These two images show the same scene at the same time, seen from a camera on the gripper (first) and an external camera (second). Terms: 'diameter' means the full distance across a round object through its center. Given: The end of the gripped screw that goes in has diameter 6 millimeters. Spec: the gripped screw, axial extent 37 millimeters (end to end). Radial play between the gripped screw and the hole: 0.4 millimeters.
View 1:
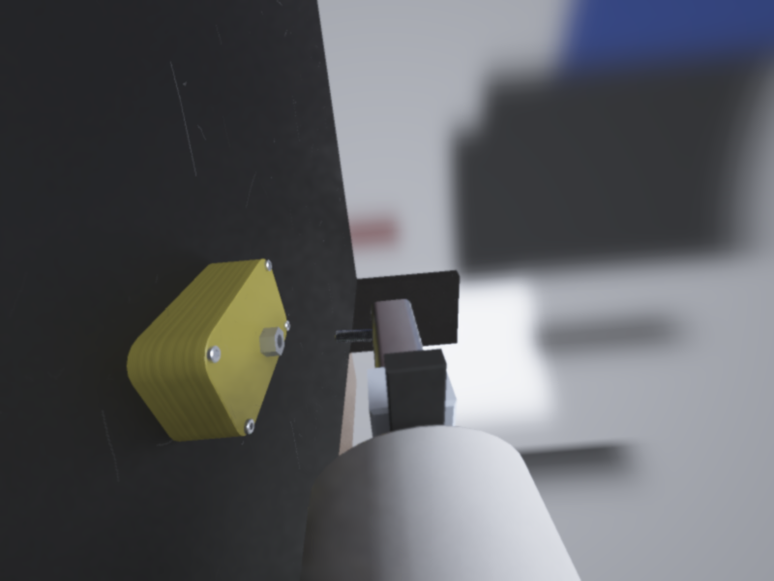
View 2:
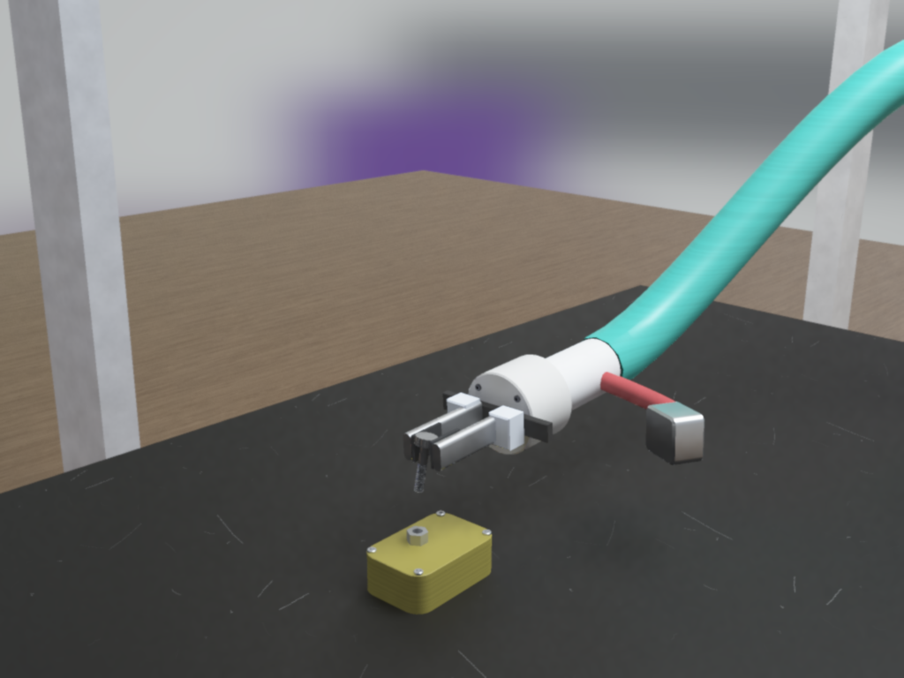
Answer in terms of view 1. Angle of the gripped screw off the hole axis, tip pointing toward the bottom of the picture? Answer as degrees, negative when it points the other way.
-2
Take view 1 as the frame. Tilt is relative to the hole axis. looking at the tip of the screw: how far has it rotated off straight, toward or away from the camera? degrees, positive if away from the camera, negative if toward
+9°
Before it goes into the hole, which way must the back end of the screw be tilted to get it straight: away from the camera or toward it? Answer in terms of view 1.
The back end must be tilted 9° away from the camera.
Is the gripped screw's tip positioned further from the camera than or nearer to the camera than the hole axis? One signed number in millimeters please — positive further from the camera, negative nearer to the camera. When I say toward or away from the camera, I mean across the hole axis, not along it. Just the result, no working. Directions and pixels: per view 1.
-1
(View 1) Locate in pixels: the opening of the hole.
(279, 341)
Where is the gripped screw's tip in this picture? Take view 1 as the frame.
(336, 336)
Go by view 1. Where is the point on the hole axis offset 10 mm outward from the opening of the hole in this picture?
(300, 339)
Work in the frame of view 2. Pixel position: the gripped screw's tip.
(418, 490)
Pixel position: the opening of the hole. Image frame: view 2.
(417, 531)
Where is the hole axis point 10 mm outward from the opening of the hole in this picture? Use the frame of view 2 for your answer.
(417, 516)
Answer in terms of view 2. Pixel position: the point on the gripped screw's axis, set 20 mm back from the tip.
(422, 461)
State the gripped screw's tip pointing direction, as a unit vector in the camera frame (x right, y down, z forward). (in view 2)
[-0.15, 0.96, 0.24]
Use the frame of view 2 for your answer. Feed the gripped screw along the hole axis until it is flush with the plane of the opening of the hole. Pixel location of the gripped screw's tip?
(418, 530)
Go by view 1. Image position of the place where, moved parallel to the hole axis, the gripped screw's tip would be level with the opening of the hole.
(279, 341)
